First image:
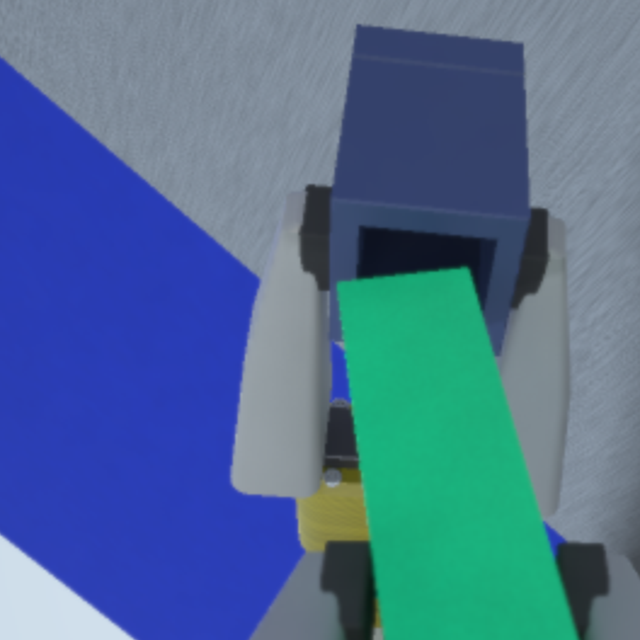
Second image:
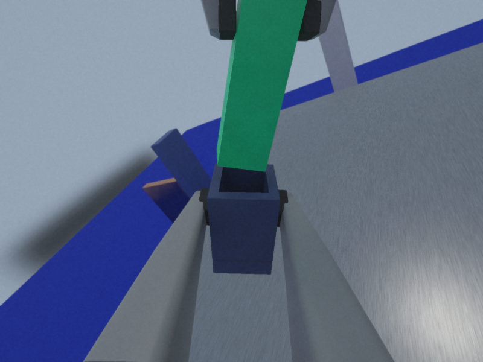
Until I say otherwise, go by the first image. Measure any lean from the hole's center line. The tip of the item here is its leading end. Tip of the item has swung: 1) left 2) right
1
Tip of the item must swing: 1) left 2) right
2
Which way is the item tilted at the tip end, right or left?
Left
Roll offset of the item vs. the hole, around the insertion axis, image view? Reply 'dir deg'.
ccw 6.9
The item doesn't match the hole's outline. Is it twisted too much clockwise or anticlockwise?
anticlockwise
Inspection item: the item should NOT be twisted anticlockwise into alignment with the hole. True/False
True
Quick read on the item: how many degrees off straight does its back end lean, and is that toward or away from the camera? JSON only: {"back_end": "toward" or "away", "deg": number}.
{"back_end": "toward", "deg": 7.4}
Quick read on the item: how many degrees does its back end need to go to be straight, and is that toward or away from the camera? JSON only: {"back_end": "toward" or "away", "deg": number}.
{"back_end": "away", "deg": 7.4}
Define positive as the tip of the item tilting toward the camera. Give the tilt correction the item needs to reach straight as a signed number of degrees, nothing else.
7.4
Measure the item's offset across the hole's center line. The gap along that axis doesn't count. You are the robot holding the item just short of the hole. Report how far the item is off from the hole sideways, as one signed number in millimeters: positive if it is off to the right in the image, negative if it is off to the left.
-2.5 mm
